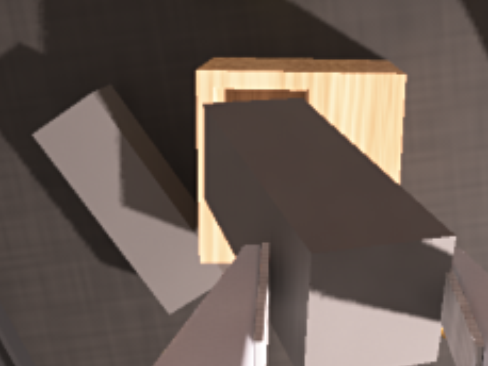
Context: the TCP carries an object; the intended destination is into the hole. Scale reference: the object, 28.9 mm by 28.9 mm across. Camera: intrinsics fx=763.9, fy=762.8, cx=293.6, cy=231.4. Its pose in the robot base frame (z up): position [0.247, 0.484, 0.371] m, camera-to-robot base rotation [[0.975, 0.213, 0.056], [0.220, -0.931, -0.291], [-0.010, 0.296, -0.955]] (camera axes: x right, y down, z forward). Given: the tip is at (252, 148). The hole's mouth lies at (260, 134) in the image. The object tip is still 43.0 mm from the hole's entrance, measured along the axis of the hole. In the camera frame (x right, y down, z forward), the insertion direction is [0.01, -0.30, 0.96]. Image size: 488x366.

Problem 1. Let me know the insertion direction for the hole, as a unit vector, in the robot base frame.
[0.00, 0.00, -1.00]
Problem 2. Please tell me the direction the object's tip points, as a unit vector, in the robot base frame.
[-0.36, 0.10, -0.93]
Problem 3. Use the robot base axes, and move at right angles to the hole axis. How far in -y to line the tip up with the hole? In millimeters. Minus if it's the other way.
3
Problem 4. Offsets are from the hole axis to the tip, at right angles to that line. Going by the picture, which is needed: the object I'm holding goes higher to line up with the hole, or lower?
lower
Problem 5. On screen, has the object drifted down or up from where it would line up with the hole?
Up
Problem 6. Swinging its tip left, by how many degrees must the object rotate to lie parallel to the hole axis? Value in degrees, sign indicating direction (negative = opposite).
-19.0
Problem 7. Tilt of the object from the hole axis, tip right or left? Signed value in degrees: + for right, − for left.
-19.0
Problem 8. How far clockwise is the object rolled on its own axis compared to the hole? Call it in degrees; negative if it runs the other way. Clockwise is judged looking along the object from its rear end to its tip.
-0.1
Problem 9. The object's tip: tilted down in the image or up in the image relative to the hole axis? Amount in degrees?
Up, 9.9°
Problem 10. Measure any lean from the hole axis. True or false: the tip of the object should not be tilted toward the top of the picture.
True
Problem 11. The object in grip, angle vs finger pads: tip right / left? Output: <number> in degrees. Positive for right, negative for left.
-18.4
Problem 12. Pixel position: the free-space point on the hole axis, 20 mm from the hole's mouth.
(257, 145)
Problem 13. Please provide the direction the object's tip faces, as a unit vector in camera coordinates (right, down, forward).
[-0.32, -0.44, 0.84]
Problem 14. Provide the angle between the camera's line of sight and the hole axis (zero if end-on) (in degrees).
10.4°
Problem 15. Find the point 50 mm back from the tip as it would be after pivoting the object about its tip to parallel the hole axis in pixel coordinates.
(239, 191)
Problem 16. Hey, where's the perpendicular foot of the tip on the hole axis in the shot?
(252, 160)
